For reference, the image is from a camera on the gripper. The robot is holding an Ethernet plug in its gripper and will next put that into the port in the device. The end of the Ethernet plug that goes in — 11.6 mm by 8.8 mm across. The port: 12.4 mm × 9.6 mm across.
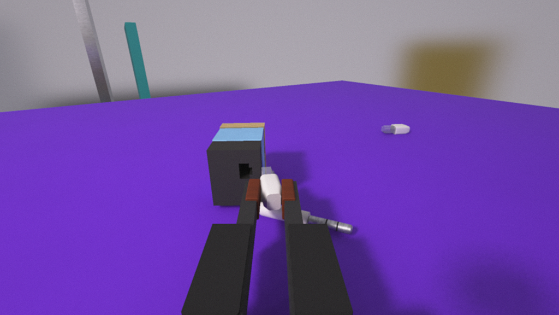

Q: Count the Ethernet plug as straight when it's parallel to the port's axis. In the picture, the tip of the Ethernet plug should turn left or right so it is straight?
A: right

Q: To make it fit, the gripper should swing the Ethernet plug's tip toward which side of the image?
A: Right

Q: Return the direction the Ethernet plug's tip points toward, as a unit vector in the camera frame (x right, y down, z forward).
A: [-0.16, -0.41, 0.90]

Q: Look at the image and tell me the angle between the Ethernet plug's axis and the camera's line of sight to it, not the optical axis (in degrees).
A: 29°

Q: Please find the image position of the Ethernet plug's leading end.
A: (266, 173)

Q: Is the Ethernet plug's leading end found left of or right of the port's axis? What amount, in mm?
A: Right, 16 mm

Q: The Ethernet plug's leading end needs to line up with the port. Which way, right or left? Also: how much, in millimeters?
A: Left, 16 mm

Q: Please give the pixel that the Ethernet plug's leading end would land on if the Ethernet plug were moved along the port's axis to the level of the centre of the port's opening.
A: (266, 173)

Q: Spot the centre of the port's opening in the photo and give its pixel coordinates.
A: (244, 171)
